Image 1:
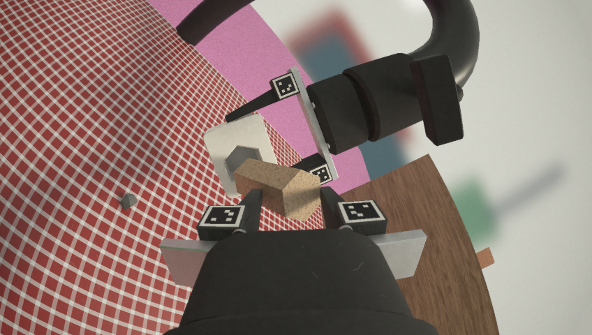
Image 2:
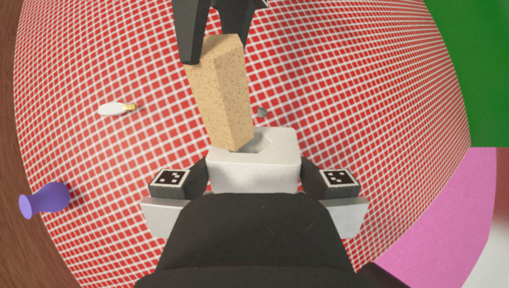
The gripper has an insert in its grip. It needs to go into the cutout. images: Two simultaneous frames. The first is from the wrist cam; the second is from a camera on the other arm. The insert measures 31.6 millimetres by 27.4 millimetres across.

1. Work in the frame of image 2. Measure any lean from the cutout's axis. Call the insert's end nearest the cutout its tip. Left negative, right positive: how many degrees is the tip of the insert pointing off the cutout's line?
6°
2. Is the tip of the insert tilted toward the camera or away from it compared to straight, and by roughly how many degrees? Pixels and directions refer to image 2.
Away from the camera, 20°
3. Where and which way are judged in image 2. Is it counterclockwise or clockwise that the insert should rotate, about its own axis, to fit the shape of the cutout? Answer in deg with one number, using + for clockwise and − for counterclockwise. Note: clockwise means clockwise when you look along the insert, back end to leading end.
-13
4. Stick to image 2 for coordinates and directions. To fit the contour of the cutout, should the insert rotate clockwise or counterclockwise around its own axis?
Counterclockwise
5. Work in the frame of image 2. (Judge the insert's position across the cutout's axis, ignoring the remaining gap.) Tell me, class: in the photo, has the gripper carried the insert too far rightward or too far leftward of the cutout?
It has carried it too far leftward.
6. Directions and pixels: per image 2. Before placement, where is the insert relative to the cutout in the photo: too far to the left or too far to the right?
It's too far to the left.
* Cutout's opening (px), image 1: (244, 165)
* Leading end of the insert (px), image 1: (251, 177)
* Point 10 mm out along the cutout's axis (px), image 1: (245, 168)
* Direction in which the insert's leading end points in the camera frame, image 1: [-0.63, -0.13, 0.77]
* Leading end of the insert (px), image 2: (231, 132)
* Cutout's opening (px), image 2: (246, 140)
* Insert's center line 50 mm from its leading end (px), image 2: (215, 66)
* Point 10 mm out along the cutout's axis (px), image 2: (246, 127)
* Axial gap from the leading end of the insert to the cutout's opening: 6.5 mm
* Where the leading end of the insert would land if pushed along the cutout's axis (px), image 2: (232, 141)
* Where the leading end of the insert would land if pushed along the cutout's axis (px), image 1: (250, 175)
